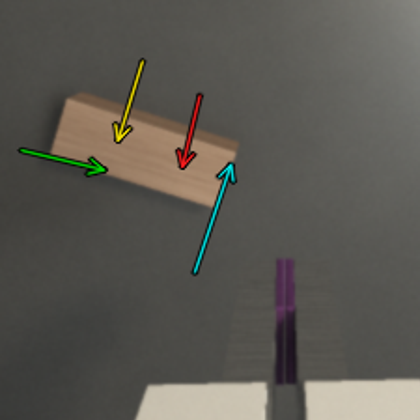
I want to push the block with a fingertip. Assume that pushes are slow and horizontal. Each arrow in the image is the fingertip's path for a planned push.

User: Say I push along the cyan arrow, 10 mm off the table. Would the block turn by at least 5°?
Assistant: Yes.
